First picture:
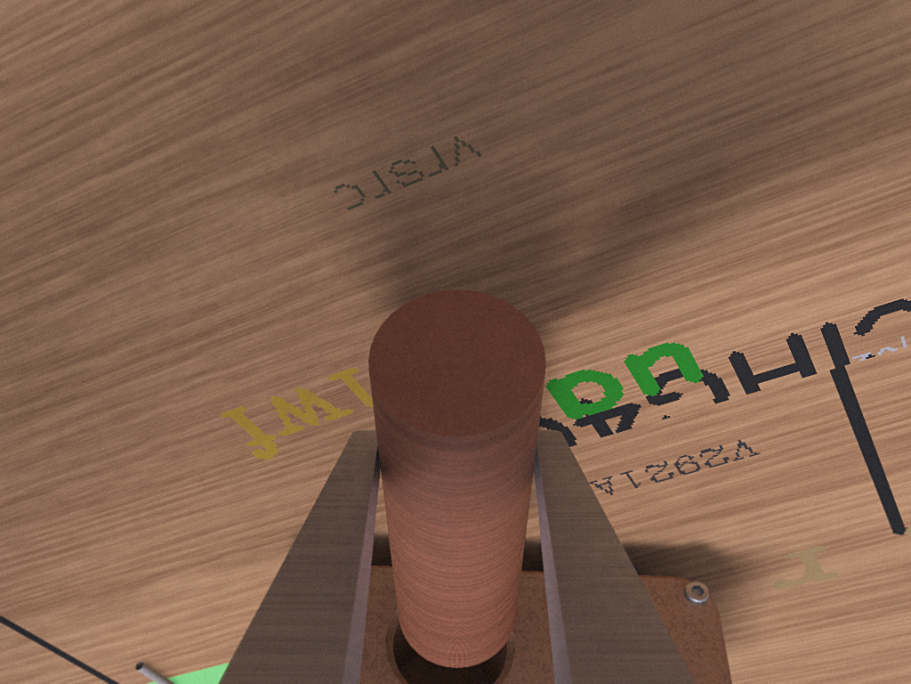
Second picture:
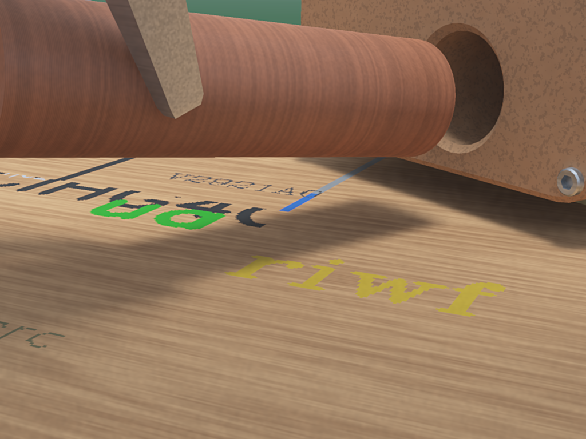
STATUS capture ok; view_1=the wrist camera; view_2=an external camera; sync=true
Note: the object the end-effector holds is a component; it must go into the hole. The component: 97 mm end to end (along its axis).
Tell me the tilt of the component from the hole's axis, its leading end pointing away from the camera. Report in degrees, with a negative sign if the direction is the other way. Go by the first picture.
7
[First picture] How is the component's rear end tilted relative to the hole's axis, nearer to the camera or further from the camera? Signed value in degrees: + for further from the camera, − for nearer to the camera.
-7
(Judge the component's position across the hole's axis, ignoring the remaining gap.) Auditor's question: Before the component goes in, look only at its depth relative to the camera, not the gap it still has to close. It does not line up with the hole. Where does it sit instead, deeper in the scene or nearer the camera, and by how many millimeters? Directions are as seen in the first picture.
Deeper in the scene, 1.5 mm
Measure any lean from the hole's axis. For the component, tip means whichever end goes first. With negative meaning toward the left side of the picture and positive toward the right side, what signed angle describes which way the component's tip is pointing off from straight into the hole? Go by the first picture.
+3°
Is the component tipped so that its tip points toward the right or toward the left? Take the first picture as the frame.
Its tip points toward the right.
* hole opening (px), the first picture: [450, 642]
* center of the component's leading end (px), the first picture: [457, 609]
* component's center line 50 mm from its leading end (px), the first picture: [457, 506]
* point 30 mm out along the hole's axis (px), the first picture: [461, 576]
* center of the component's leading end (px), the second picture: [410, 98]
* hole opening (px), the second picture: [455, 89]
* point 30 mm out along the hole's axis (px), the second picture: [352, 97]
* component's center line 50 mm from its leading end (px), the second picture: [225, 88]
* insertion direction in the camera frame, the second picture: [0.83, -0.14, 0.55]
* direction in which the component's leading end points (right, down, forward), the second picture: [0.77, -0.05, 0.63]
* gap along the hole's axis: 13.2 mm
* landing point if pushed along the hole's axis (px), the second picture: [454, 94]
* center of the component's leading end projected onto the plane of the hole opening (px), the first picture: [452, 637]
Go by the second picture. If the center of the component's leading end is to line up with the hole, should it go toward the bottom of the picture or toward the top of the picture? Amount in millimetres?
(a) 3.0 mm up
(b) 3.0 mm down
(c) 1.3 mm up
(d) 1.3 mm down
c
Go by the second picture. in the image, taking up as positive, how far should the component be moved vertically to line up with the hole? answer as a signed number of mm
+1.3 mm
